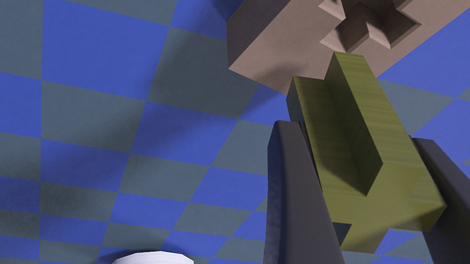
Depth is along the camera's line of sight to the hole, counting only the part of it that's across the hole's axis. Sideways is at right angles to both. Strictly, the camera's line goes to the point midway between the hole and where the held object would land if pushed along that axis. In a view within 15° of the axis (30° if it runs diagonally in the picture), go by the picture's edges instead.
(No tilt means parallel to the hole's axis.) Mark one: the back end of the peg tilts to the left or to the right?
right
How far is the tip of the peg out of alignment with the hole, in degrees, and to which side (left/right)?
6 degrees, left
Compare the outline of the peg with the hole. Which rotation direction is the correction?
Clockwise
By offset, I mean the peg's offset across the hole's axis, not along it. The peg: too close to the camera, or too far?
Too far
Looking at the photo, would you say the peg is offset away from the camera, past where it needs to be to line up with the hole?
Yes
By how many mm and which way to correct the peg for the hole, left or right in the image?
14 mm right
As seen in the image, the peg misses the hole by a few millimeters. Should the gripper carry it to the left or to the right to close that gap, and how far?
To the right, 14 mm
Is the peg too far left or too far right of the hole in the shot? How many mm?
Left, 14 mm
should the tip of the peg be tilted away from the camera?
no
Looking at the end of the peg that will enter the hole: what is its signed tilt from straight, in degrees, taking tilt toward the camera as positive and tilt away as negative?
-15°
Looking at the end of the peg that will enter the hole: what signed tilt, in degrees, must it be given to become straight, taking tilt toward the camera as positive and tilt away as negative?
15°
